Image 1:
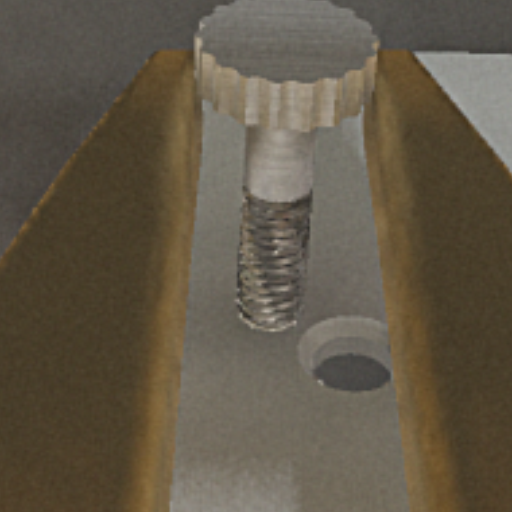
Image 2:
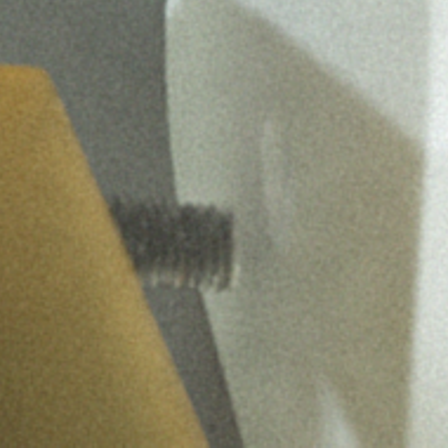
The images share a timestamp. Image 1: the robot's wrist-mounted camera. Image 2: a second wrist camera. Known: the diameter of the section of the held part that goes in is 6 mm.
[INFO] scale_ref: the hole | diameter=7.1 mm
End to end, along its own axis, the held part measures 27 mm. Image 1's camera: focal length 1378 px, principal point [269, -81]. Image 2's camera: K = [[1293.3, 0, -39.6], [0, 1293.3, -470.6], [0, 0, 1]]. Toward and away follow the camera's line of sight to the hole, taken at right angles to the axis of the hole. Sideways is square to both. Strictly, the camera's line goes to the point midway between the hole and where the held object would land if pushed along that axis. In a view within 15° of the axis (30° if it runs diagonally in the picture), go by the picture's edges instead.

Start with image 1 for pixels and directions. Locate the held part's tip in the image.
[269, 310]
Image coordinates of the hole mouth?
[352, 352]
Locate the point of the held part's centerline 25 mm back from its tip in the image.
[285, 61]
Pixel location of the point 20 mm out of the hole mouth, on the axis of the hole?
[358, 153]
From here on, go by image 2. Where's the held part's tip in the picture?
[231, 249]
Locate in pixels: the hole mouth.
[277, 174]
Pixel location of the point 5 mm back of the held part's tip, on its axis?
[166, 242]
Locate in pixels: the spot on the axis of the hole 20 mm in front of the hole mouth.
[8, 157]
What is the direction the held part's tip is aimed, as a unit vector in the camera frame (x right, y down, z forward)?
[0.99, 0.11, 0.02]
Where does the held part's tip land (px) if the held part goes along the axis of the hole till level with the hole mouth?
[264, 251]
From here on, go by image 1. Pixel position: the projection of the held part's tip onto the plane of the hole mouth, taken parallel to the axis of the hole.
[269, 333]
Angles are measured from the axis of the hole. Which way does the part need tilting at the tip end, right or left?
Right
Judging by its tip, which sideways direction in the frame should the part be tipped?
Right
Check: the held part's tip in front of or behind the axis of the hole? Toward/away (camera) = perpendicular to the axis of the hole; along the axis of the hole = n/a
behind
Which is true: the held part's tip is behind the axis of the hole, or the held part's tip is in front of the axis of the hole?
behind
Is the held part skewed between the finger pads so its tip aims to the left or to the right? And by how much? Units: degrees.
left, 3°
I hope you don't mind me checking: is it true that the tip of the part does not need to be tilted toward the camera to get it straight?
No
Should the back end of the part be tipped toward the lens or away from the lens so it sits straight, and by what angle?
Away from the lens, 2°
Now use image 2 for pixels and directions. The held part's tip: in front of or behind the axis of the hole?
behind
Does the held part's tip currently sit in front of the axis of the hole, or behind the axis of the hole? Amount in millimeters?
behind, 5 mm
